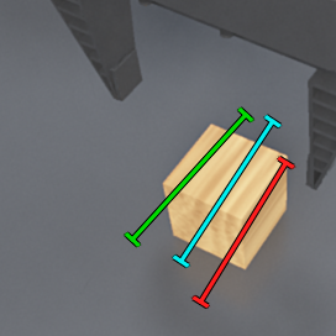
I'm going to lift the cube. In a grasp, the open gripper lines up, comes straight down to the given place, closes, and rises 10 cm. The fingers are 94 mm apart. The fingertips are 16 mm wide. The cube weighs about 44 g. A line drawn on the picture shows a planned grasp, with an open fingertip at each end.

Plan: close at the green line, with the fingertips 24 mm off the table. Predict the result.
It's held firmly, and lifts cleanly.
